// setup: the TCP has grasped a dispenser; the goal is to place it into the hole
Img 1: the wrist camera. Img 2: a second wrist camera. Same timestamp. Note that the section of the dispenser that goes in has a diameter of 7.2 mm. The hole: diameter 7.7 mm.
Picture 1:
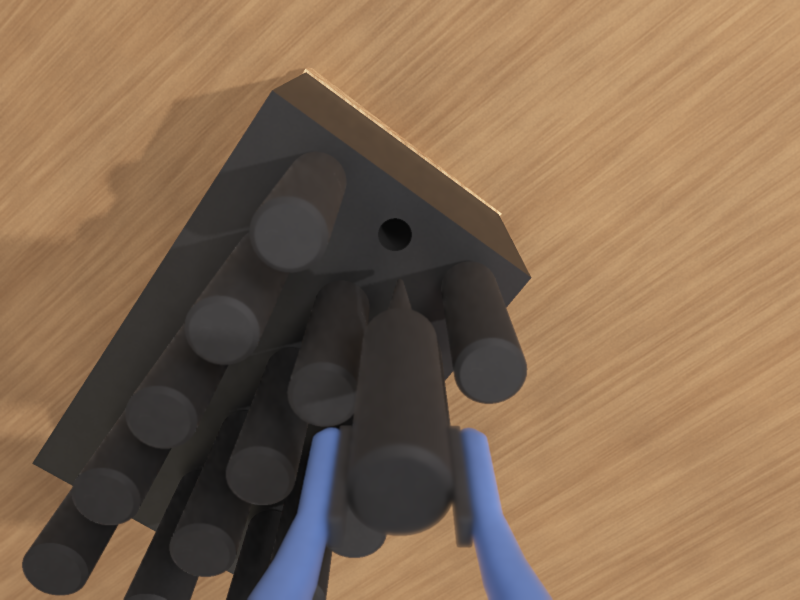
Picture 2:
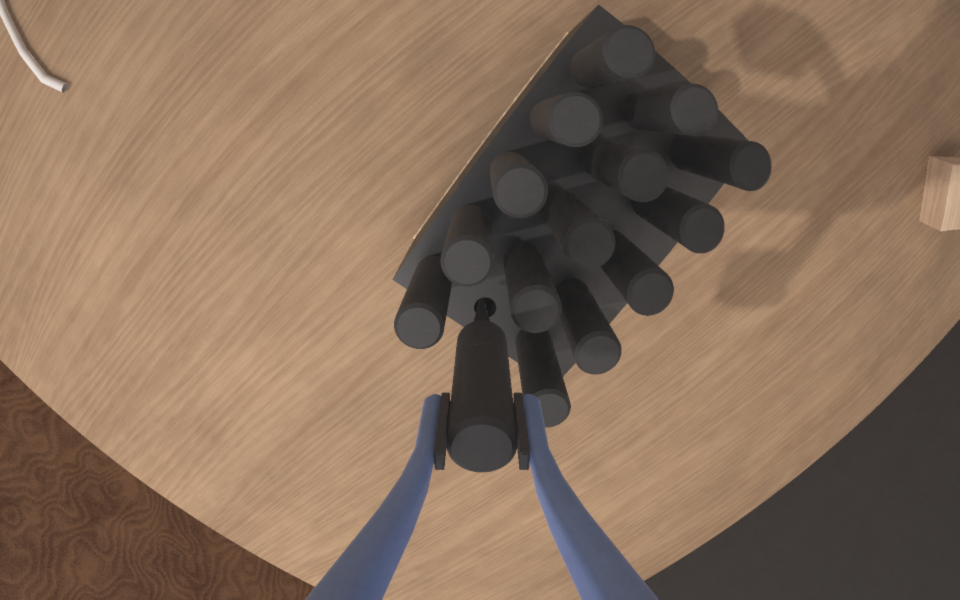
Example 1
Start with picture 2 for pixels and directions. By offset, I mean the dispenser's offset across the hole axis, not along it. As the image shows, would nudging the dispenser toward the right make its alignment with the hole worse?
No
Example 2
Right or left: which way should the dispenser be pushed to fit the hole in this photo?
It should be pushed to the right.
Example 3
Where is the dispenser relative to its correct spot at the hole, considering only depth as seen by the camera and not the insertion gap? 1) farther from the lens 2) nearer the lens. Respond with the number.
2
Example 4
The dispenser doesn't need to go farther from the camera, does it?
Yes, it does.
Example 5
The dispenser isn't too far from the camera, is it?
No, it isn't.
